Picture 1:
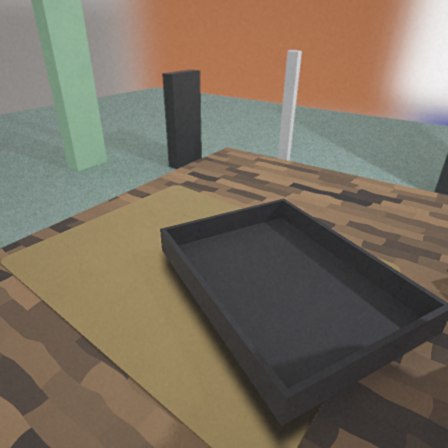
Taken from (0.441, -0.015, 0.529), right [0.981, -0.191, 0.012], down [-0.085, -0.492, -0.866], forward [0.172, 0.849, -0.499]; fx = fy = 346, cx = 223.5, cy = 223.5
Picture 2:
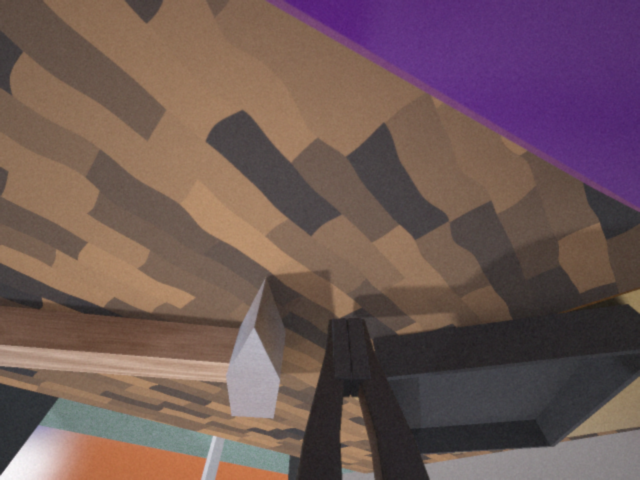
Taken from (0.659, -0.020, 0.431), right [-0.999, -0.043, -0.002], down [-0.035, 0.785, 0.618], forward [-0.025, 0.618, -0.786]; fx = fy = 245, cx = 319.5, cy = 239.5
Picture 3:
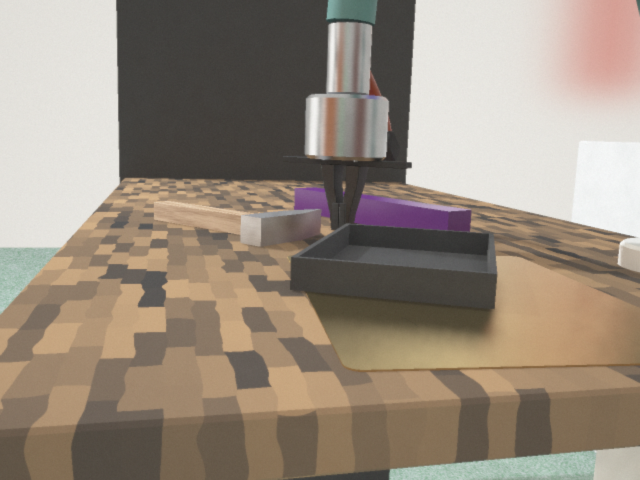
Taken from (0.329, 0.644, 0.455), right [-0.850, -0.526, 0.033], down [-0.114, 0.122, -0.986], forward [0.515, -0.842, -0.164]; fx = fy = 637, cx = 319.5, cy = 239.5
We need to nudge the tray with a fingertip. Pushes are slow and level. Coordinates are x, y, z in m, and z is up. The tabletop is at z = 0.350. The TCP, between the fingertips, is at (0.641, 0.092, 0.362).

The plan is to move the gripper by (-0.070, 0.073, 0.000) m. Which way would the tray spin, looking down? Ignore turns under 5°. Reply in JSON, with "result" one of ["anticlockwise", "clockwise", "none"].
{"result": "anticlockwise"}

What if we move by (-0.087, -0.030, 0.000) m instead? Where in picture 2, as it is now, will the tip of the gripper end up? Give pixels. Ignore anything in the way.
(550, 296)

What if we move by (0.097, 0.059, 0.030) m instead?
(162, 434)
